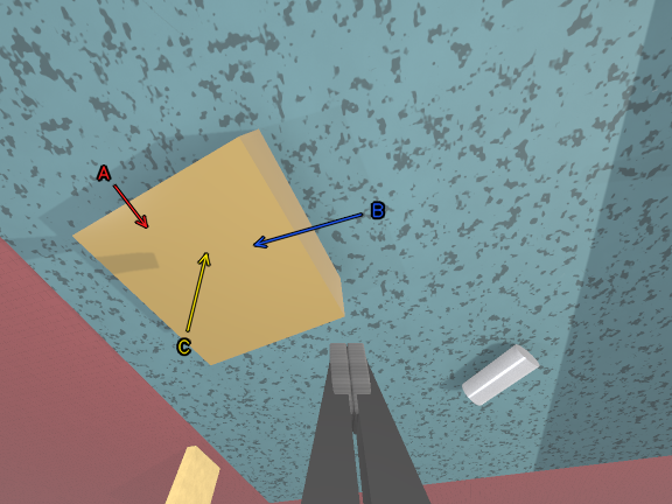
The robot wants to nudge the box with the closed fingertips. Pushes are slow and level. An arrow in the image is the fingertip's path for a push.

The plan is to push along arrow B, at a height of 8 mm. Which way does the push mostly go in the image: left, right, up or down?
left

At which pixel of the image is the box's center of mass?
(231, 261)

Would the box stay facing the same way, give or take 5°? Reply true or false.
true
